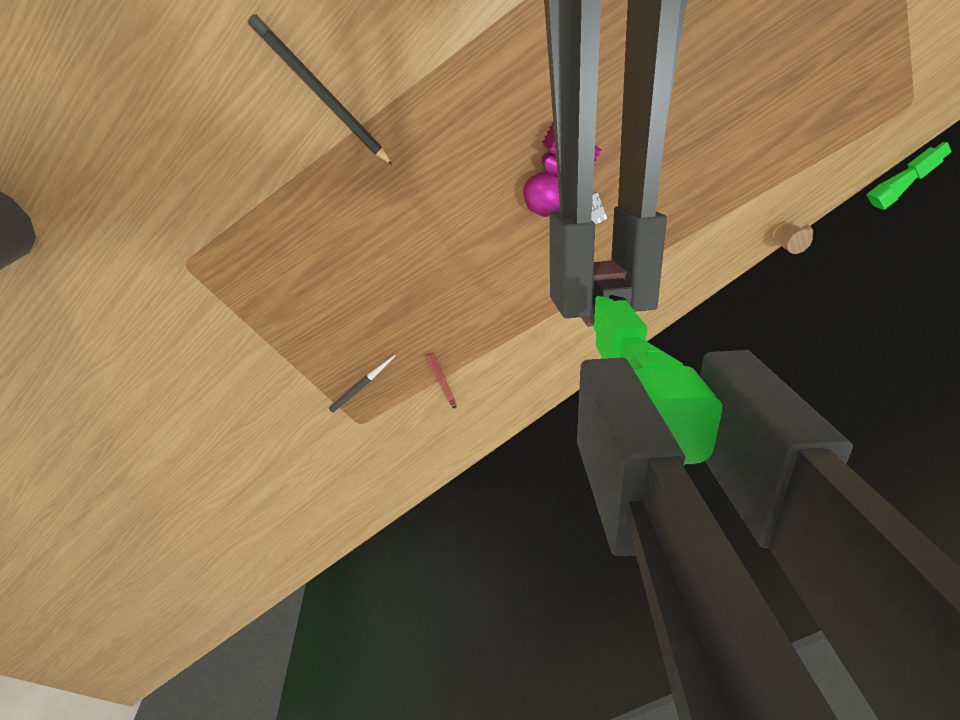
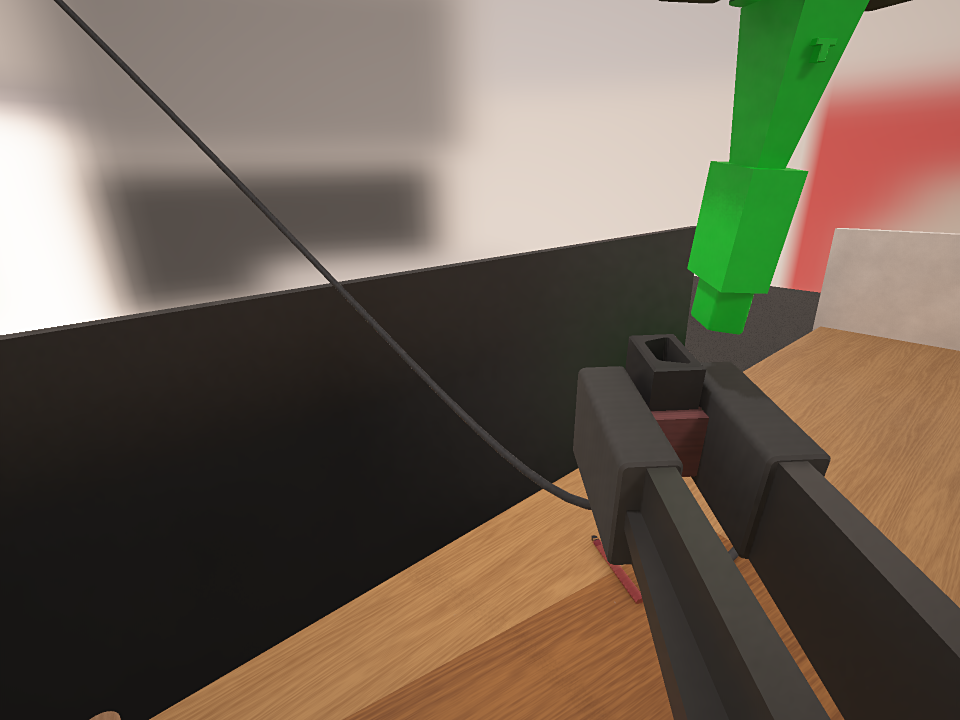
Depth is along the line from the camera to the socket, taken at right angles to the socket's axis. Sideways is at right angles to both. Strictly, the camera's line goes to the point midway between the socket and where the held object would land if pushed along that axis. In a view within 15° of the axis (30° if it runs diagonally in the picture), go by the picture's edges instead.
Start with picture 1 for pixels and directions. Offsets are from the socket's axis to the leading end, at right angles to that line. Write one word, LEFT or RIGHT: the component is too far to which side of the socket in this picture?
LEFT
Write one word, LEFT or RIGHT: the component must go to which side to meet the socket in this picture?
RIGHT
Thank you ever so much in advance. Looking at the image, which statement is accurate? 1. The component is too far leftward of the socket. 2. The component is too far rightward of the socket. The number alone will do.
1
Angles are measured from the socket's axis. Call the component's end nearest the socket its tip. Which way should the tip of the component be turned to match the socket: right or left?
Left
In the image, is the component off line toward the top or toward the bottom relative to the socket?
Toward the top
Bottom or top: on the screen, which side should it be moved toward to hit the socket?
bottom
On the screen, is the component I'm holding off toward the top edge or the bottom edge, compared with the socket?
top
